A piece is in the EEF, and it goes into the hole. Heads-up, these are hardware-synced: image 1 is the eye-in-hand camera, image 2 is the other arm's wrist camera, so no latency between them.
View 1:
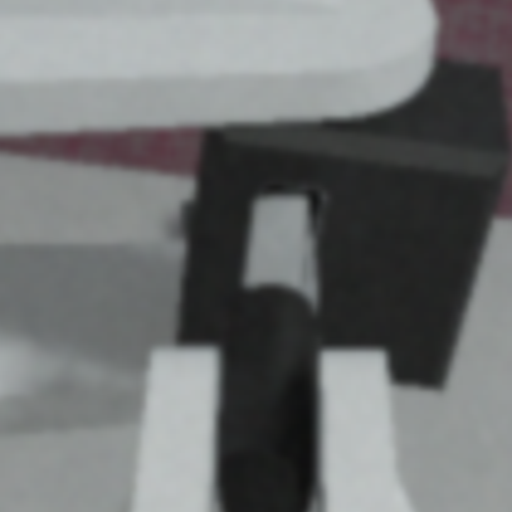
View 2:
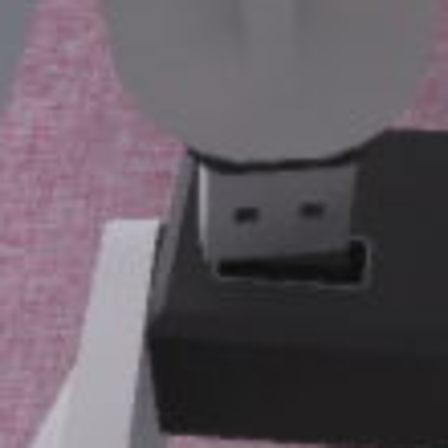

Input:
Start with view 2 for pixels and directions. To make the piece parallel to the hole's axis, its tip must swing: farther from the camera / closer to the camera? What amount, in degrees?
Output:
closer, 3 deg
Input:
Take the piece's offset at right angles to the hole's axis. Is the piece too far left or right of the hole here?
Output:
left
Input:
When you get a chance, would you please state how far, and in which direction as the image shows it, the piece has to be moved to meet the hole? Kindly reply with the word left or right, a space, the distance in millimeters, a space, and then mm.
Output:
right 1.5 mm
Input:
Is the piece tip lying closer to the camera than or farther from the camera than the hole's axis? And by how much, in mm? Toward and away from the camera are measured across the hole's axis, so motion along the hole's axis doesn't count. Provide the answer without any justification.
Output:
farther, 0.4 mm
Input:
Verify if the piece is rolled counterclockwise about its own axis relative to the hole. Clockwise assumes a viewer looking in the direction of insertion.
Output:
yes
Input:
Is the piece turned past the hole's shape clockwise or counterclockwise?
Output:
counterclockwise
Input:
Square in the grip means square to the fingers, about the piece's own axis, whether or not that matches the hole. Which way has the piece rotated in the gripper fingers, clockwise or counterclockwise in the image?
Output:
Counterclockwise
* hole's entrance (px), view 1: (283, 244)
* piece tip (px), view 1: (287, 248)
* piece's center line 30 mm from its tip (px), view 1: (259, 506)
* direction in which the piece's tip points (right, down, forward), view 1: [0.07, -0.74, 0.67]
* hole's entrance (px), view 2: (292, 259)
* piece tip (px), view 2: (273, 236)
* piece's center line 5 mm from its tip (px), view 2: (275, 197)
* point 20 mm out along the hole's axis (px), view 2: (284, 84)
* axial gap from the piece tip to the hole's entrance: 2.6 mm
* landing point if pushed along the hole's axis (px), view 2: (274, 256)
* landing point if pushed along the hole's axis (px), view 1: (287, 230)
